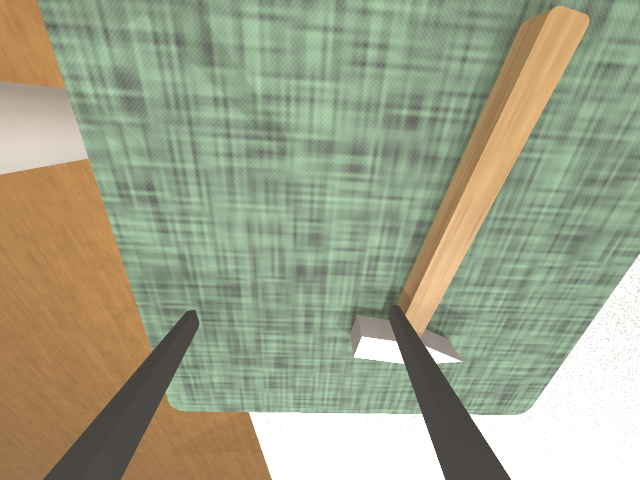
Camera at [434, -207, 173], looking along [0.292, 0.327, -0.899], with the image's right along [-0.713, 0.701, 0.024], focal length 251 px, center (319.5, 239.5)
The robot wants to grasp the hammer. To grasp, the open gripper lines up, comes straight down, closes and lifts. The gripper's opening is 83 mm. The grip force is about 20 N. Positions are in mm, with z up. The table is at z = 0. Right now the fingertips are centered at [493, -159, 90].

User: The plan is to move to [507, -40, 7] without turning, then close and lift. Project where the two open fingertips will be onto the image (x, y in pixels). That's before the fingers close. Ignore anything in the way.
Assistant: [341, 329] and [433, 327]

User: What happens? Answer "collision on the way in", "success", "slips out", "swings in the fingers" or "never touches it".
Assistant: success

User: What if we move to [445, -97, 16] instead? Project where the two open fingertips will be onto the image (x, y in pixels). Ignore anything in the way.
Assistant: [353, 252] and [467, 249]

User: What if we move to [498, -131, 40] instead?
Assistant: [262, 288] and [389, 284]

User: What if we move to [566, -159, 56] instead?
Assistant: [154, 341] and [285, 338]

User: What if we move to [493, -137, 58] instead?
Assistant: [253, 296] and [397, 293]

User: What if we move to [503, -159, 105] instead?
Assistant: [167, 358] and [382, 352]

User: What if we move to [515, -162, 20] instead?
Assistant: [217, 260] and [336, 257]

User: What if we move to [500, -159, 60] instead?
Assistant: [213, 283] and [366, 280]

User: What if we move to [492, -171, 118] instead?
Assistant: [127, 357] and [395, 349]
